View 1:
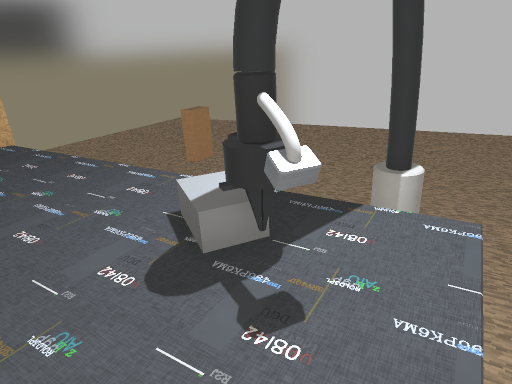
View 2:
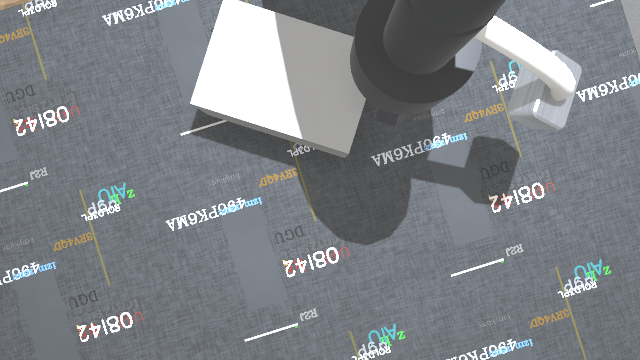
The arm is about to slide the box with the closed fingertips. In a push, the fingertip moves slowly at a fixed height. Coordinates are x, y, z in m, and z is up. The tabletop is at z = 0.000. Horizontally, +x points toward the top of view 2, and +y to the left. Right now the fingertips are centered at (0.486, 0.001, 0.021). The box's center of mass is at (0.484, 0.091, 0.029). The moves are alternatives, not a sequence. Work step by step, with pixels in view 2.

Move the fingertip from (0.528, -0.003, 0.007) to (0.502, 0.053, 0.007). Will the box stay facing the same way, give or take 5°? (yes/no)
Center of mass: (288, 82)
Path: (390, 41) to (331, 69)
The line of the push goes through the center of mass.
The fingertip meets that side 48° from head-on, so it slides along it, and the force ends up left of the center of mass.
That turns it clockwise.
Answer: no

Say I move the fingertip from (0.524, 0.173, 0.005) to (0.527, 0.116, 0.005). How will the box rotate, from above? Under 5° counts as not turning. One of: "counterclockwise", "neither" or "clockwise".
Center of mass: (288, 82)
Path: (203, 47) to (263, 43)
Looking along the push, its line passes 0.044 m left of the center of mass.
Pushing on the left turns it clockwise.
Answer: clockwise

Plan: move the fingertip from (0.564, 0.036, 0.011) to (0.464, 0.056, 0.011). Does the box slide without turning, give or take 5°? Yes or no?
Center of mass: (288, 82)
Path: (349, 2) to (328, 108)
Looking along the push, its line passes 0.038 m left of the center of mass.
Pushing on the left turns it clockwise.
Answer: No

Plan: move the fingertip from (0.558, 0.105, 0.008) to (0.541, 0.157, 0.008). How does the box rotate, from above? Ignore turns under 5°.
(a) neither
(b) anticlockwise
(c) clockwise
Center of mass: (288, 82)
Path: (275, 9) to (220, 27)
Looking along the push, its line passes 0.074 m right of the center of mass.
Pushing on the right turns it counterclockwise.
Answer: b

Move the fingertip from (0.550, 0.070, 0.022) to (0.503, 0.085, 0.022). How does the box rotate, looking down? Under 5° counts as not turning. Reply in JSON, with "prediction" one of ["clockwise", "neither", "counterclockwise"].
Center of mass: (288, 82)
Path: (312, 12) to (296, 63)
The line of the push goes through the center of mass.
That leaves almost no lever to turn it.
Answer: {"prediction": "neither"}

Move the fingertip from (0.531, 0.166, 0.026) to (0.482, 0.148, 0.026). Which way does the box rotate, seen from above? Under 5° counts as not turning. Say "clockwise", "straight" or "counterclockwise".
Center of mass: (288, 82)
Path: (205, 31) to (224, 86)
Looking along the push, its line passes 0.055 m right of the center of mass.
Pushing on the right turns it counterclockwise.
Answer: counterclockwise

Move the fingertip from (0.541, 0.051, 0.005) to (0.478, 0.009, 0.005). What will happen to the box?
Center of mass: (288, 82)
Path: (332, 28) to (378, 95)
Looking along the push, its line passes 0.065 m left of the center of mass.
Pushing on the left turns it clockwise.
Answer: It slides, and turns clockwise by about 25° (seen from above).

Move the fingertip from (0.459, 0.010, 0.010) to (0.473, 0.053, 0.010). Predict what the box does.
Center of mass: (288, 82)
Path: (377, 114) to (331, 99)
Looking along the push, its line passes 0.001 m right of the center of mass.
That leaves almost no lever to turn it.
Answer: It slides along with almost no turn.
